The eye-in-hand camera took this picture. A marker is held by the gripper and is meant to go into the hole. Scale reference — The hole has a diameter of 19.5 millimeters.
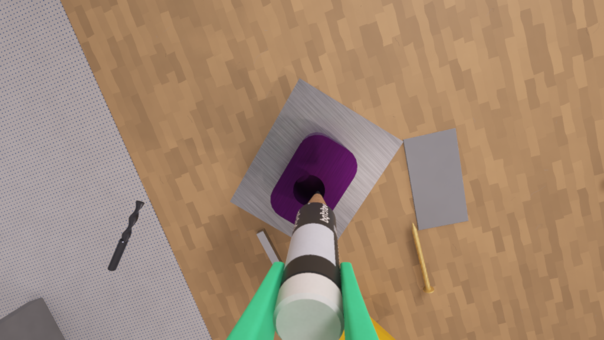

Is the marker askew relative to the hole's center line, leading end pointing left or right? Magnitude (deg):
2° right

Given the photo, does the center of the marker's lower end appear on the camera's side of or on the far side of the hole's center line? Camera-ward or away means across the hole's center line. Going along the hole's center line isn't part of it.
far side

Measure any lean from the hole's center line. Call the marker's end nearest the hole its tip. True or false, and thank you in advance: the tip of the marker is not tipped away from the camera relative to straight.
True
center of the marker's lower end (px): (317, 192)
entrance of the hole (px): (309, 190)
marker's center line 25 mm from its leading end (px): (316, 209)
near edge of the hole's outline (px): (309, 174)
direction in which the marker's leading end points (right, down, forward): [0.08, -0.26, 0.96]
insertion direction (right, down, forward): [0.05, -0.17, 0.98]
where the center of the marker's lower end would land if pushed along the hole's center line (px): (317, 192)
